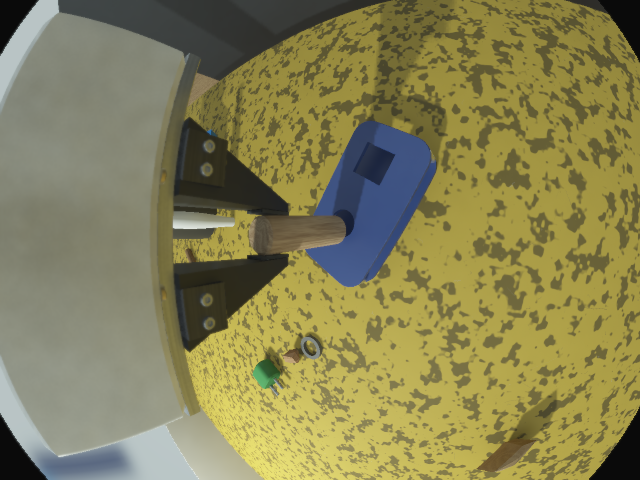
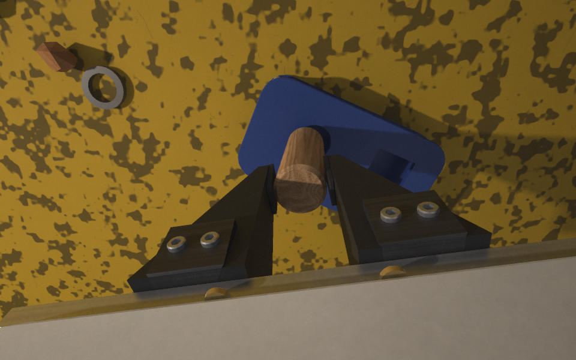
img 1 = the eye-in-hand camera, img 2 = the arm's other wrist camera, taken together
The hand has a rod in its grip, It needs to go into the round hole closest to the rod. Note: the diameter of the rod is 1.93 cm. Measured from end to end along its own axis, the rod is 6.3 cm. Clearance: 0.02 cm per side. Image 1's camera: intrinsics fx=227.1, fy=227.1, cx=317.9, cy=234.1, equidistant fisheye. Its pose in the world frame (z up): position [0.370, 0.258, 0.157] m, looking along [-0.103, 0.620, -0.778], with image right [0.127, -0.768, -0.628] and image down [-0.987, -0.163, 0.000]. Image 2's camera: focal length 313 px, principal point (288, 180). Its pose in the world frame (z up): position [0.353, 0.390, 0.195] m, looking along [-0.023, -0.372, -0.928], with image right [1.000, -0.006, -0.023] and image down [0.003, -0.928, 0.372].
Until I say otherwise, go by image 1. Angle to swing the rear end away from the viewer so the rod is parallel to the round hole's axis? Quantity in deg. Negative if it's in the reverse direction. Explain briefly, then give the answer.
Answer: Tip at (335, 229)
50 mm back along its center line: (278, 234)
If it were straight, that would be at (279, 228)
The difference has a component of 0.4 px away from the viewer
At about 1.28 px/mm, that's 0.4 / 1.28 = 0.3 mm
Its rear end leans asin(0.3 / 50) = 0° that way
=> 0
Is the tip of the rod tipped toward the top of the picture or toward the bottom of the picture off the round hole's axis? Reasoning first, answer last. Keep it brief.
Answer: Tip at (335, 229)
50 mm back along its center line: (278, 234)
If it were straight, that would be at (279, 228)
The difference has a component of 6.0 px toward the bottom of the picture
At about 1.96 px/mm, that's 6.0 / 1.96 = 3.1 mm
Its rear end leans asin(3.1 / 50) = 4° that way, so its tip points toward the top of the picture
=> up
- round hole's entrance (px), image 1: (342, 223)
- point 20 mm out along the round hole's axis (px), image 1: (324, 222)
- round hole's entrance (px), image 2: (313, 142)
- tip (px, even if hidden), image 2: (305, 144)
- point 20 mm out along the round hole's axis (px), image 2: (315, 152)
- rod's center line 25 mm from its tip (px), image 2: (303, 158)
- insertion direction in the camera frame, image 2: [0.02, -0.37, 0.93]
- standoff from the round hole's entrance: 6.4 mm
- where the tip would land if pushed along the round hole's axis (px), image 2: (305, 141)
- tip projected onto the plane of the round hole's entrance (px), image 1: (340, 229)
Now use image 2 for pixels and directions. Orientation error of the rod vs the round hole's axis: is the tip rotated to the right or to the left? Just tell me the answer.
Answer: right
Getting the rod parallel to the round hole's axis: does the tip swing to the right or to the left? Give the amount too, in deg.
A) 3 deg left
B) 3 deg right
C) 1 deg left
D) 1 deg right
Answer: A
